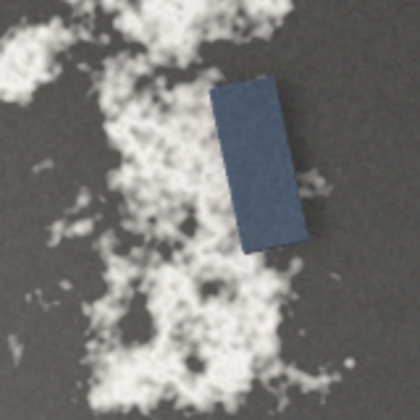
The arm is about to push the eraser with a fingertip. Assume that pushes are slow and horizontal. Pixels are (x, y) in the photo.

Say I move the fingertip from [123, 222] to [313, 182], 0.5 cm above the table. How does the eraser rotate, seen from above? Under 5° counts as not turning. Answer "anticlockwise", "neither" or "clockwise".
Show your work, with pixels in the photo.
In the photo, it goes mostly right.
The center of mass is at [259, 165].
The push's line passes below the center of mass.
Pushing right, below the center of mass, turns it counterclockwise.
Answer: anticlockwise
